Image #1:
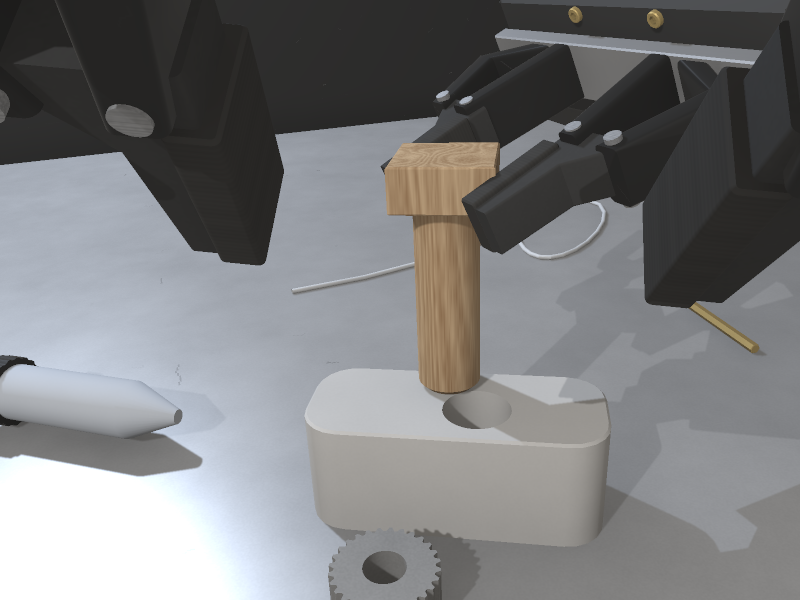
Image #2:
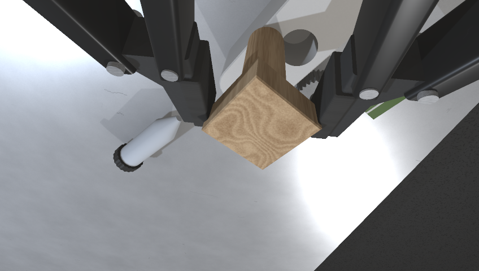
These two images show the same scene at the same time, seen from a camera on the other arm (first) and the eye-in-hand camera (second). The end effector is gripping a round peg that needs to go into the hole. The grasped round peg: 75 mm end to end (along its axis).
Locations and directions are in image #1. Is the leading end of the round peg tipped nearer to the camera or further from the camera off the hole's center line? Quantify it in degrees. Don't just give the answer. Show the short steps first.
Leading end at [449, 381]
50 mm back along its center line: [446, 237]
If it were straight, that would be at [446, 237]
The difference has a component of 0.0 px further from the camera
At about 1.14 px/mm, that's 0.0 / 1.14 = 0.0 mm
Its tail end leans asin(0.0 / 50) = 0° that way
Answer: 0°

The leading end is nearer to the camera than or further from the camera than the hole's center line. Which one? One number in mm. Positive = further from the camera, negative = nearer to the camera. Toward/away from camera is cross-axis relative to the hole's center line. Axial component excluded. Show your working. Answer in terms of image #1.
Image #1: leading end at [449, 381], hole at [476, 409]
Image #2: leading end at [265, 43], hole at [298, 48]
Let g be the gap along the axis, d the offset away from image #1's camera, and s the offset to the right in image #1
s ≈ -8.5 mm
In image #1 it looks 8.9 mm out along the axis: 0.84 g + 0.55 d + 0.01 s = 8.9
In image #2 it looks -6.4 mm out along the axis: 0.4 g - 0.7 d - 0.59 s = -6.4
Solving: g = 0.0 mm, d = 16.3 mm
Answer: +16.3

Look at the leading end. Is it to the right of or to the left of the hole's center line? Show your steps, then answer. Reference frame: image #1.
Leading end at [449, 381], hole at [476, 409]
Gap along the axis ≈ 0.2 mm
Pushed straight in, it lands at [449, 381]
Its miss has a component of 26.9 px to the left
Scale that way ≈ 3.17 px/mm
Offset = 26.9 / 3.17 = 8.5 mm
Answer: left
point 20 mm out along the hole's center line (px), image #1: [476, 351]
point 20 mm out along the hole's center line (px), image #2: [300, 65]
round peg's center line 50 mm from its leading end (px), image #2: [262, 91]
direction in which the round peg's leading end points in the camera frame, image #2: [0.10, -0.66, 0.74]
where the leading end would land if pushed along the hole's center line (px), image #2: [265, 43]
